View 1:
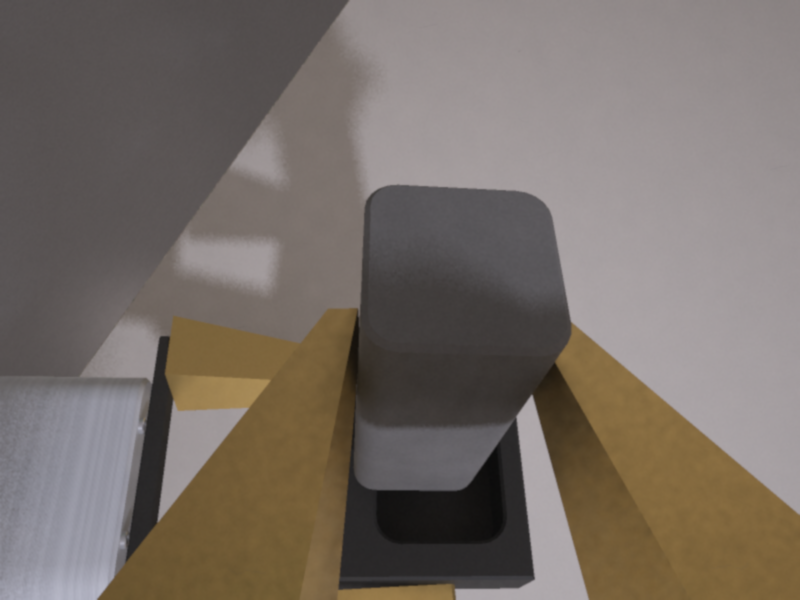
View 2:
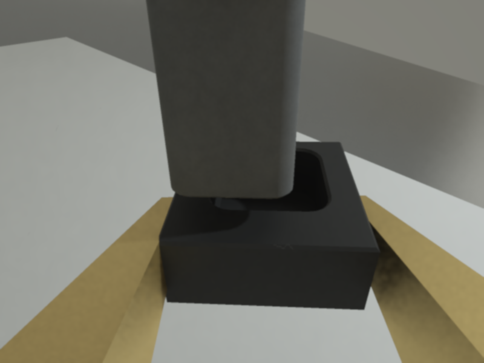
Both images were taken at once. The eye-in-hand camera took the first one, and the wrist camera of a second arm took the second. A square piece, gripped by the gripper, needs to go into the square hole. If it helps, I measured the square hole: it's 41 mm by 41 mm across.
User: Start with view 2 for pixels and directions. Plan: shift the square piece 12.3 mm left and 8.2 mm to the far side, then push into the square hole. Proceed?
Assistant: No. That move goes the wrong way. Swing the square piece's rear end 3° to the near side, pivoting on its tip. Move the square piece 12.3 mm right and 8.2 mm to the far side. Then guide it straight in.
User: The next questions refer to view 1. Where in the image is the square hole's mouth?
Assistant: [438, 474]
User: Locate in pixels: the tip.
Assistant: [413, 431]
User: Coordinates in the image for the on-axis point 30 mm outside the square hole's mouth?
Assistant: [447, 446]
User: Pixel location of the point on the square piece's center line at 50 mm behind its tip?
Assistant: [432, 368]
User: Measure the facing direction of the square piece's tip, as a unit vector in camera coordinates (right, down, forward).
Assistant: [-0.09, 0.52, 0.85]
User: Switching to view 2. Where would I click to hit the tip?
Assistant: [234, 168]
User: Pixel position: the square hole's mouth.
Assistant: [268, 174]
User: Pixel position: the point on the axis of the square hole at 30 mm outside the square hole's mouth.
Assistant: [271, 98]
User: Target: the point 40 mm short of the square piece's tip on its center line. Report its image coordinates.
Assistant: [231, 48]
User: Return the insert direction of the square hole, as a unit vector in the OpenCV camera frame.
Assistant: [0.01, 0.83, 0.56]
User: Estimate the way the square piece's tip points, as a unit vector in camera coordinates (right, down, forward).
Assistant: [0.01, 0.86, 0.51]
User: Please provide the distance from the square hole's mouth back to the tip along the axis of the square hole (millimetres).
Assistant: 7.8 mm
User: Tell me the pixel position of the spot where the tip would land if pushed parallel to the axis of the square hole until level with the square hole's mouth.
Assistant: [235, 187]
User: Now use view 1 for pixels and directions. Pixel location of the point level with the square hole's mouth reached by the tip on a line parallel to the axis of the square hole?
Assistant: [412, 439]
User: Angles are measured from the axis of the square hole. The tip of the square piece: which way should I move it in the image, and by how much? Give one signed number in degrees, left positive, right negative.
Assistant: -3°
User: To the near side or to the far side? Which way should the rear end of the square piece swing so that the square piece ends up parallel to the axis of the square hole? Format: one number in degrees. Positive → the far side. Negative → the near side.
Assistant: -1
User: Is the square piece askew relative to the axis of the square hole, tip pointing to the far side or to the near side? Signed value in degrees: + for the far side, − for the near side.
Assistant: -1
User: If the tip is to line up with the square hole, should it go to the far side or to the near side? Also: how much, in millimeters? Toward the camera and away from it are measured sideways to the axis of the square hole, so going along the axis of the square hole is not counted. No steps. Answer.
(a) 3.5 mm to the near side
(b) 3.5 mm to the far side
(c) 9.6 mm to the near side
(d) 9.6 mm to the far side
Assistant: c
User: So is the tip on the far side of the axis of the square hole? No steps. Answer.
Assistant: Yes
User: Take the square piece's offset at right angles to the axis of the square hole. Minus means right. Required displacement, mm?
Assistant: -11.2 mm
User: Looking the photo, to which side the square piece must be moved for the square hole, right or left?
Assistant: Right
